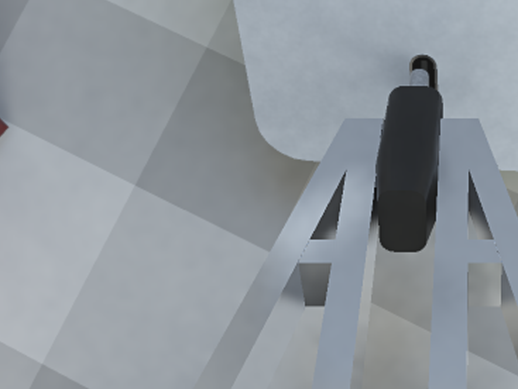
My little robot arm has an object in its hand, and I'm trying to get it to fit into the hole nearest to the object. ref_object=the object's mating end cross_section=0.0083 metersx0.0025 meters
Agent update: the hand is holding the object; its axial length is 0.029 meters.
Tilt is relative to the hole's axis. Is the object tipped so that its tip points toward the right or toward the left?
Its tip points toward the left.
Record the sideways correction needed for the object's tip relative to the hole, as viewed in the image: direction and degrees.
Right, 3.3°
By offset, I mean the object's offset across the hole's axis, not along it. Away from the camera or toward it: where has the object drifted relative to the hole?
Toward it
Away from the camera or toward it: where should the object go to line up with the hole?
Away from it
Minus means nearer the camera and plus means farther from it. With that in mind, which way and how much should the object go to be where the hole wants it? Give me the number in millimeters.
+0.7 mm
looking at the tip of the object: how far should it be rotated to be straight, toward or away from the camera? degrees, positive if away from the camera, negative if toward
-5.6°
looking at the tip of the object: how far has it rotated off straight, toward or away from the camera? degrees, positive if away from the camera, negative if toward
+5.6°
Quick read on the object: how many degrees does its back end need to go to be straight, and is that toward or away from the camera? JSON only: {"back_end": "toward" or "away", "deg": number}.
{"back_end": "away", "deg": 5.6}
